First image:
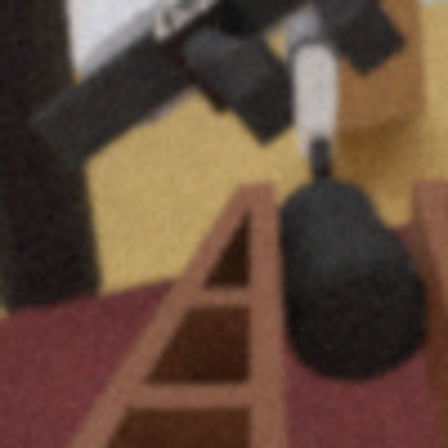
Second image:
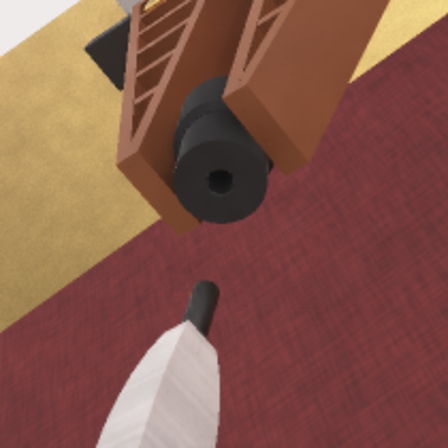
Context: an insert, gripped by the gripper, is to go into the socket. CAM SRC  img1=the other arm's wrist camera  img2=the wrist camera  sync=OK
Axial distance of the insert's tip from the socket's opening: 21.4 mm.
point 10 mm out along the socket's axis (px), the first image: (313, 190)
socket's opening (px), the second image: (220, 182)
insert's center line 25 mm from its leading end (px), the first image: (316, 106)
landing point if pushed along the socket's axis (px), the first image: (348, 246)
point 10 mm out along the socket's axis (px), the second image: (215, 215)
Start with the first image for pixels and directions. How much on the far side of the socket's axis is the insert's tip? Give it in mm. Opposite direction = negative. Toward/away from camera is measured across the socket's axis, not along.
4
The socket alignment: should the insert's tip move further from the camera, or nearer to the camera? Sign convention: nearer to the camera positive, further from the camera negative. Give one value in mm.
4
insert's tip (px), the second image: (206, 290)
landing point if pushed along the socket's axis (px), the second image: (218, 209)
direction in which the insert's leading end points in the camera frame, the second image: [0.11, -0.40, 0.91]
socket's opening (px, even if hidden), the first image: (325, 225)
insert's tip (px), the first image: (321, 174)
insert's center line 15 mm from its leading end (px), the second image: (181, 371)
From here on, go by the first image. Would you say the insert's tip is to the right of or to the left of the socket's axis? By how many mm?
2 mm right
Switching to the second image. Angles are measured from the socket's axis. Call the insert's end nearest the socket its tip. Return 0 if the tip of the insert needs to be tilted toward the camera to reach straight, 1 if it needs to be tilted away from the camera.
1
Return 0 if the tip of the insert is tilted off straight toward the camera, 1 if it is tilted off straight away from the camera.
0
